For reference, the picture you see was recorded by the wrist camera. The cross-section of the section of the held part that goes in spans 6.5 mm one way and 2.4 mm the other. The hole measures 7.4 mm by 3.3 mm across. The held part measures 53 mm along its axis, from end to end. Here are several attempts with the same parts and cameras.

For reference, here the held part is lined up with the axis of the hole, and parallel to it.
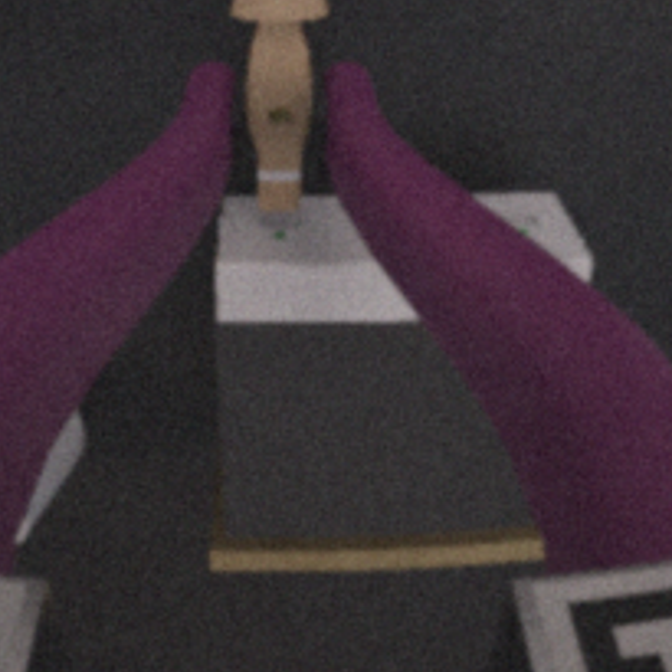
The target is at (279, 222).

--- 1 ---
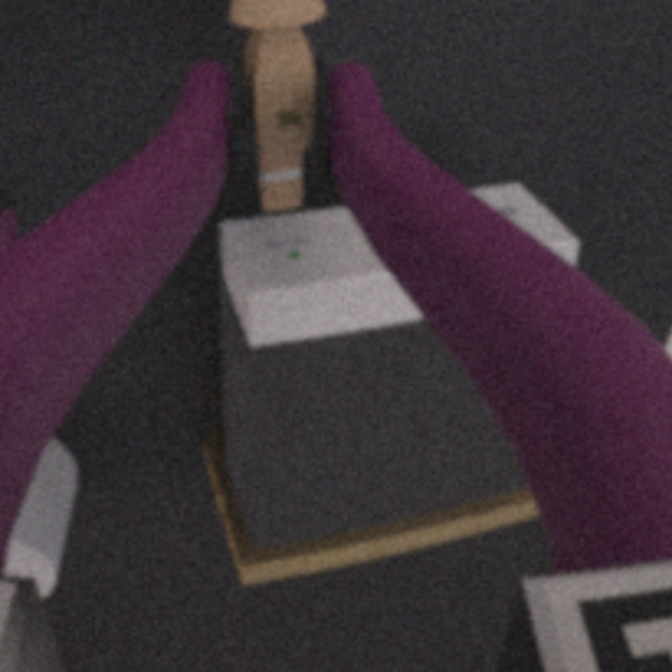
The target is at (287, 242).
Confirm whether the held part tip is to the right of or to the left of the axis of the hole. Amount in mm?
left, 1.0 mm
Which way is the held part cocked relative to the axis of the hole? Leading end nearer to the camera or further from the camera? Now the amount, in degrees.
further, 3 degrees

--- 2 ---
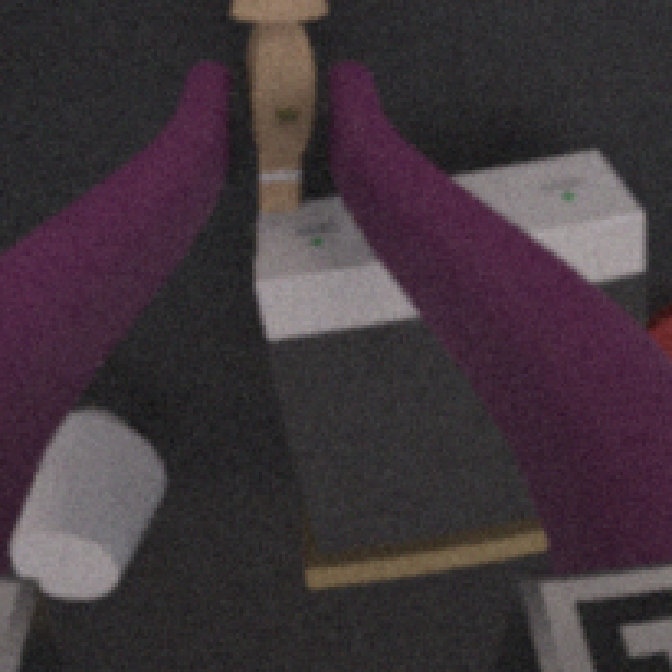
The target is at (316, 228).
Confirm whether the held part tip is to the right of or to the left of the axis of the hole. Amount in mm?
left, 5.1 mm

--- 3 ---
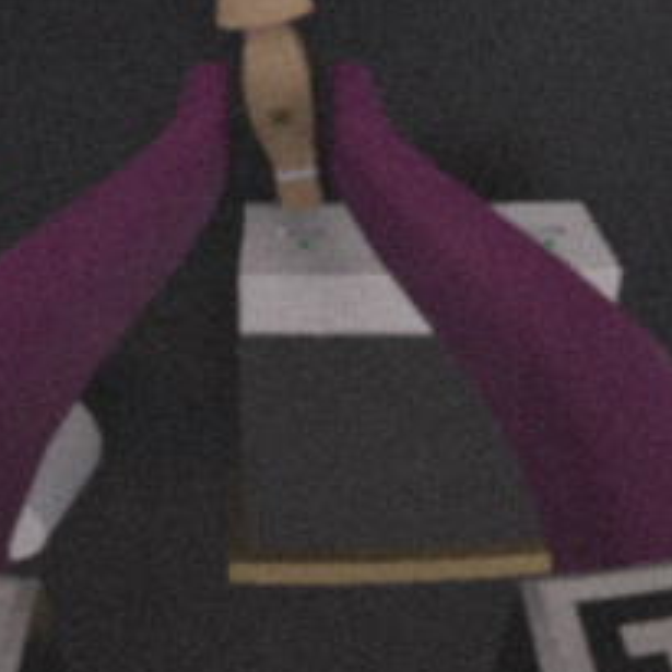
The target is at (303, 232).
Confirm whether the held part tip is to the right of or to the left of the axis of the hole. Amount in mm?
left, 0.2 mm
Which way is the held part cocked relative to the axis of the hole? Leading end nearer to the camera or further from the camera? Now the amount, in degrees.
further, 2 degrees

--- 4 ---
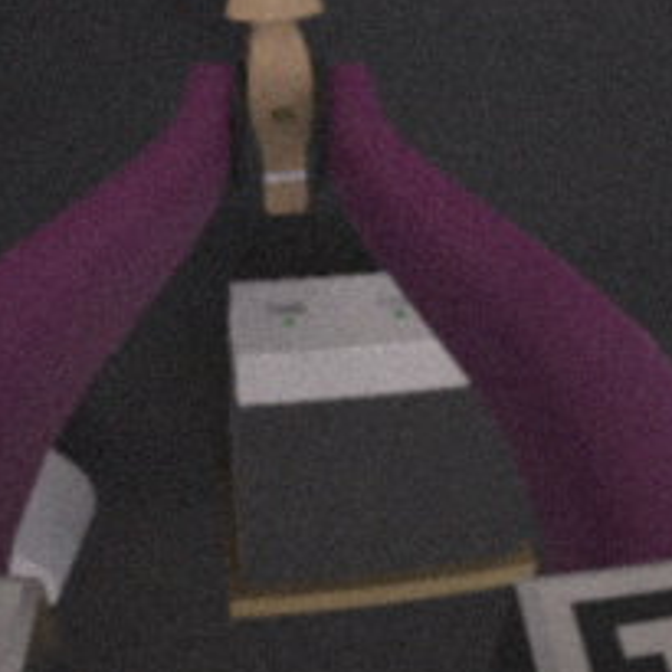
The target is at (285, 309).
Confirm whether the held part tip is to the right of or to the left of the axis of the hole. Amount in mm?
right, 0.1 mm
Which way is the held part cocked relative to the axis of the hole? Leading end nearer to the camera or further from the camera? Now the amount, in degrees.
nearer, 1 degree

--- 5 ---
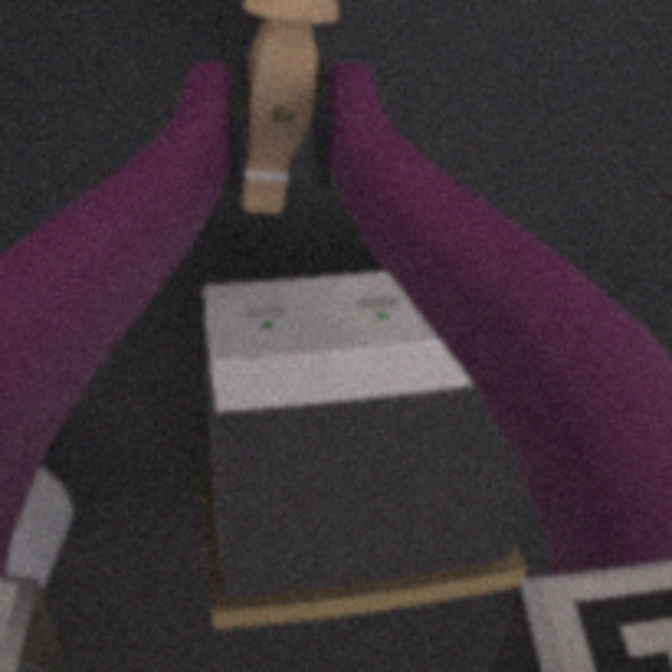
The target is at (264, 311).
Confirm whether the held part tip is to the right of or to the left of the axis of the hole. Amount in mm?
left, 0.2 mm
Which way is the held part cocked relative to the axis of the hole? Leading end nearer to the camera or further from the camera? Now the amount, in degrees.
nearer, 1 degree

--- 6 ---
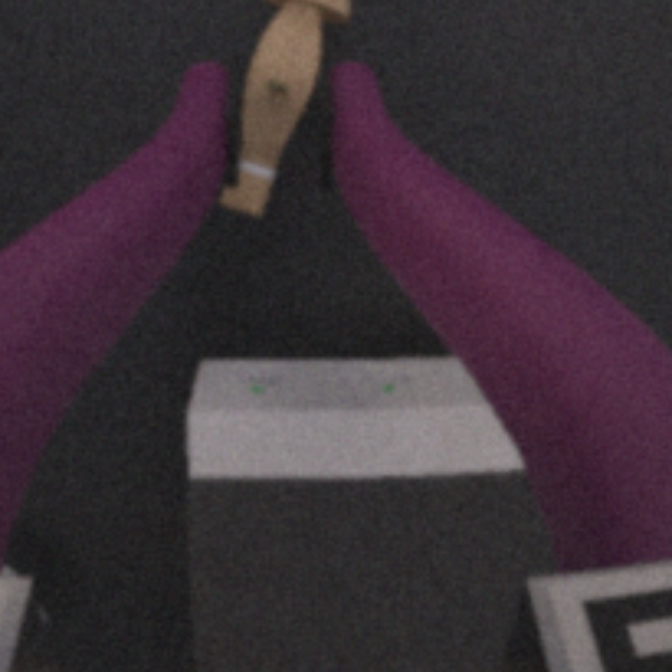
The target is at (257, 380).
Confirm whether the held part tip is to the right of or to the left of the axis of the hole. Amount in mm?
left, 2.5 mm
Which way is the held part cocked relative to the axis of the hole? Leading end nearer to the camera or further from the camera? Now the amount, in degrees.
nearer, 11 degrees

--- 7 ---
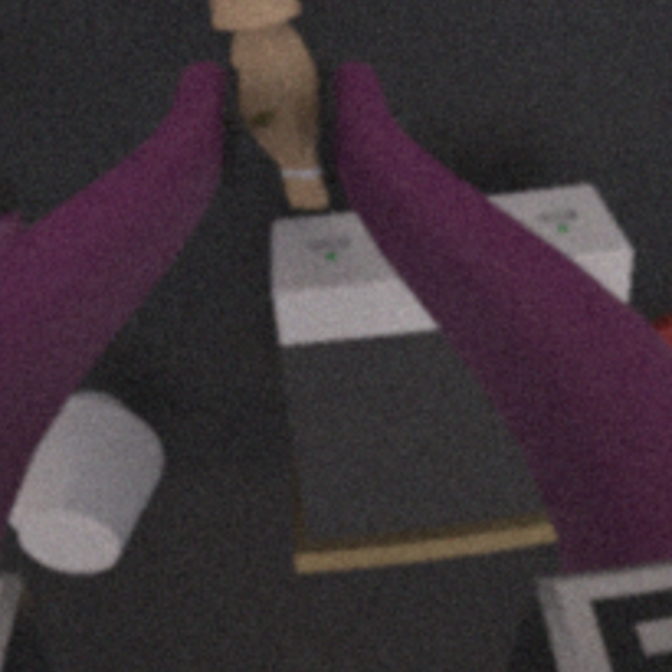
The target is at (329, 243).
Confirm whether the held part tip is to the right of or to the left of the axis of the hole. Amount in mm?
left, 2.6 mm
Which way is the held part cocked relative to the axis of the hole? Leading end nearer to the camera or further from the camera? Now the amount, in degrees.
0 degrees
